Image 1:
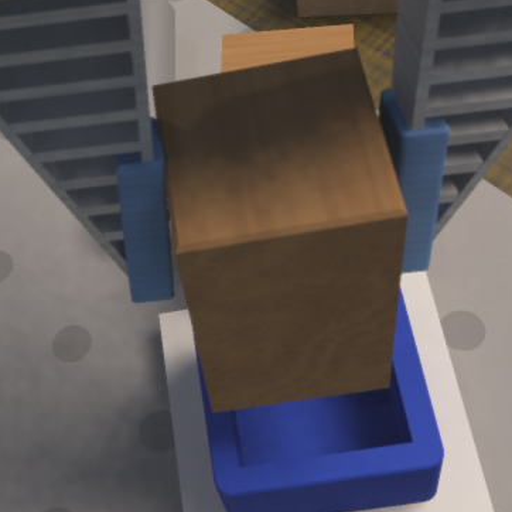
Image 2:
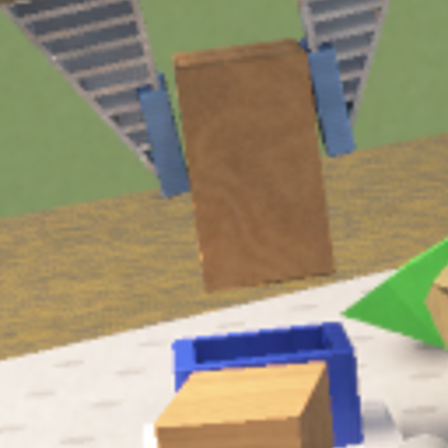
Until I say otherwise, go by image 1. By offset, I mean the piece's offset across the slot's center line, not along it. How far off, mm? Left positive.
3 mm

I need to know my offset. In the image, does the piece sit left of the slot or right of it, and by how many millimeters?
Left of it, 3 mm

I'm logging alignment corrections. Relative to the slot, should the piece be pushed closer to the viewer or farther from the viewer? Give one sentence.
It should be pushed closer to the viewer.

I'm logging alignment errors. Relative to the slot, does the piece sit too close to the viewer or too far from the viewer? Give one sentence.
It sits too far from the viewer.

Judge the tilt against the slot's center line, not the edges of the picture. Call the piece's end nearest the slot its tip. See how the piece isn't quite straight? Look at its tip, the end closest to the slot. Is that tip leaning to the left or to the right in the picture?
Left

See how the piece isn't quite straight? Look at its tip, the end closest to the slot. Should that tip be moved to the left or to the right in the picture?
Right

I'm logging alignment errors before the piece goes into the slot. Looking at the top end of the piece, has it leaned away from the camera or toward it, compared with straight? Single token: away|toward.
away
